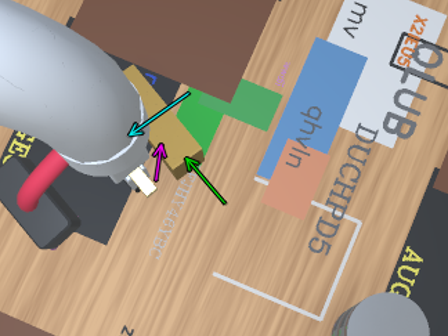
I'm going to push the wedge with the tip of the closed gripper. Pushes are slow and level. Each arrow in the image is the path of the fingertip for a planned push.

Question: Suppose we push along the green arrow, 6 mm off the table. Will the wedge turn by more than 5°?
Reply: No.
